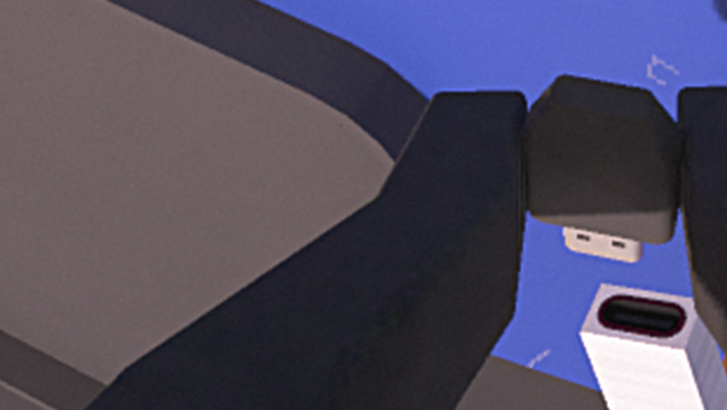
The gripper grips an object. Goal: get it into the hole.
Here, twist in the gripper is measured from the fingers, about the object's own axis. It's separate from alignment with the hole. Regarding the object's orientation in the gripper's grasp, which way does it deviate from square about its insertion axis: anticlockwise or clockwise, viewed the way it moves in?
Clockwise
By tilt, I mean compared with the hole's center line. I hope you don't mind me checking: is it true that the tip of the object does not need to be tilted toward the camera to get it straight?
No
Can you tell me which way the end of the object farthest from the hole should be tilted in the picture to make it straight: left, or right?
Left
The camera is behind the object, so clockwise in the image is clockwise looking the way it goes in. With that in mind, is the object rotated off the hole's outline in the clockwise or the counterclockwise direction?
It's rotated off in the counterclockwise direction.
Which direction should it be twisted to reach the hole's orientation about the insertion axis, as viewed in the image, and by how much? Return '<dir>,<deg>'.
clockwise,8
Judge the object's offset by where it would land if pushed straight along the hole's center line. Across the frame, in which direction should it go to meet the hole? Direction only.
right
